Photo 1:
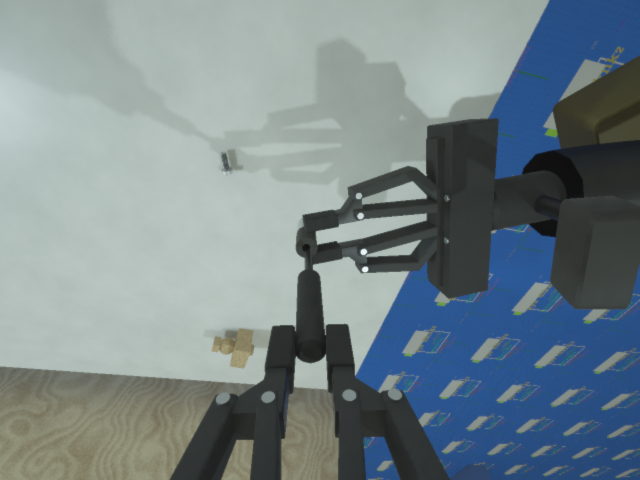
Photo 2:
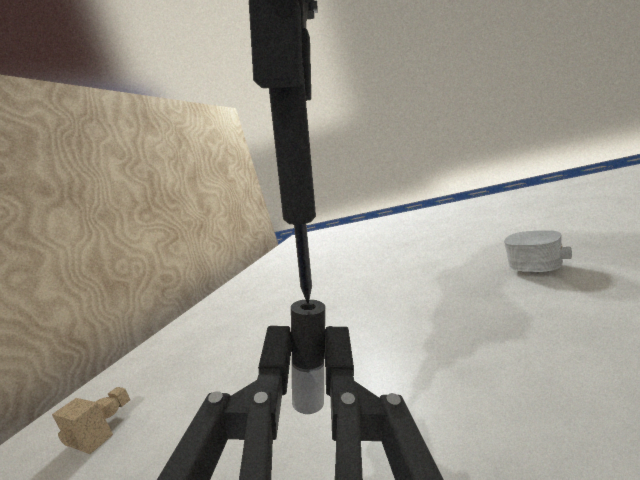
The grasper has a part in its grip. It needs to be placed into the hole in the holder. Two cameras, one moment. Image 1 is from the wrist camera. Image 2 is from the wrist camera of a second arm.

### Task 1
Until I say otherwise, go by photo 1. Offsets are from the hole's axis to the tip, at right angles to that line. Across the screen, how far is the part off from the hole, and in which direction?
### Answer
1.3 mm to the right
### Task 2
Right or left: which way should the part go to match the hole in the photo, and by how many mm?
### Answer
Left, 1.3 mm
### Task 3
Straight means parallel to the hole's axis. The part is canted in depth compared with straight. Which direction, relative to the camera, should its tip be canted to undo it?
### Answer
Away from the camera
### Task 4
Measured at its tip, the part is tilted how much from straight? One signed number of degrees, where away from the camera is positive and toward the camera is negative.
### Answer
-5.3°
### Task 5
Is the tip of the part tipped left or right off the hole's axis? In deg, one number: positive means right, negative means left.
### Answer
+0.3
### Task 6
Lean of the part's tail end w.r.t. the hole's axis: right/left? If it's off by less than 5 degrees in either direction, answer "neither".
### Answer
neither
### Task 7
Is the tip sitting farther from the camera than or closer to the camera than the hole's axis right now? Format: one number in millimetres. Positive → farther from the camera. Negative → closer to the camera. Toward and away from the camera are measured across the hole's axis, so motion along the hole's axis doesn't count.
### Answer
-0.1
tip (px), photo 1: (308, 249)
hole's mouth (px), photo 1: (306, 248)
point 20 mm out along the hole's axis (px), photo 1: (306, 259)
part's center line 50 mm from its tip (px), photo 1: (309, 290)
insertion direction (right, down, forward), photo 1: [-0.03, -0.35, 0.94]
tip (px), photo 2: (307, 303)
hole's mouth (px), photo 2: (308, 306)
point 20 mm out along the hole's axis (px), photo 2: (308, 264)
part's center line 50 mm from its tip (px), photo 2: (296, 189)
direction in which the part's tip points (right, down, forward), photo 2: [0.09, 0.97, 0.22]
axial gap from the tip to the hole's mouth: 2.2 mm
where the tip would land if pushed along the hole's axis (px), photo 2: (307, 307)
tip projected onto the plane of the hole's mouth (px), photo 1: (308, 247)
